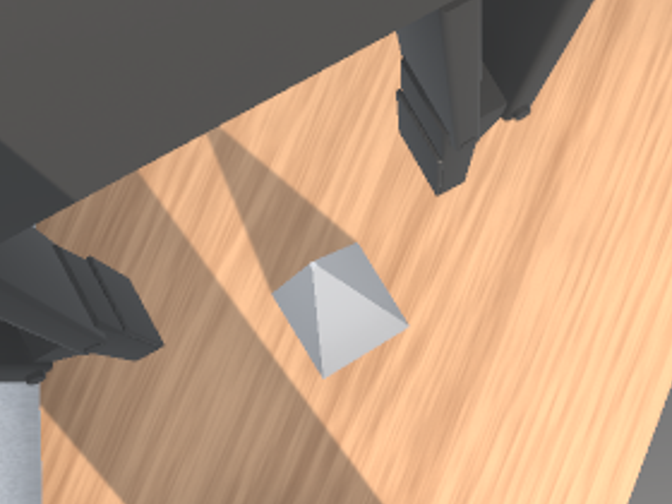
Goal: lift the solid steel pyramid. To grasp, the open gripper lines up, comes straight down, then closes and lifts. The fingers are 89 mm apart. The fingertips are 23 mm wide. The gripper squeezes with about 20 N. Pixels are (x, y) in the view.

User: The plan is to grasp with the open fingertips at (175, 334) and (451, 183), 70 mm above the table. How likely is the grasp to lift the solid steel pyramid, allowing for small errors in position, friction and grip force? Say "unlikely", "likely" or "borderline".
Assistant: borderline
